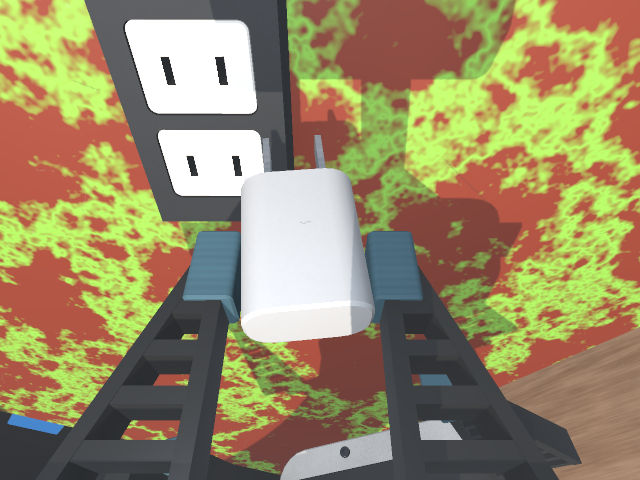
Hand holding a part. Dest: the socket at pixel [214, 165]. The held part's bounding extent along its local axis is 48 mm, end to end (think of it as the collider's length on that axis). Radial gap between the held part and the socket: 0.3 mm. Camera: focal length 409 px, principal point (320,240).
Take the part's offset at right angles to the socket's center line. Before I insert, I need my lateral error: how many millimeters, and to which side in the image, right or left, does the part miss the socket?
19 mm, right

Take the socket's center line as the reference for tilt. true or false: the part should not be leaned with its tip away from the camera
false

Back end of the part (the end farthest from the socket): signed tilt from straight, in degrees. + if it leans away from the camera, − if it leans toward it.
10.3°

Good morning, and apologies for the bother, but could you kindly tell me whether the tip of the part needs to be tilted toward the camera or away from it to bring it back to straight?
Away

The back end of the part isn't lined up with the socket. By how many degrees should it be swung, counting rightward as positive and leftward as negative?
-9.3°

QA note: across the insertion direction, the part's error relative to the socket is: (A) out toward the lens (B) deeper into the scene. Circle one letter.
A
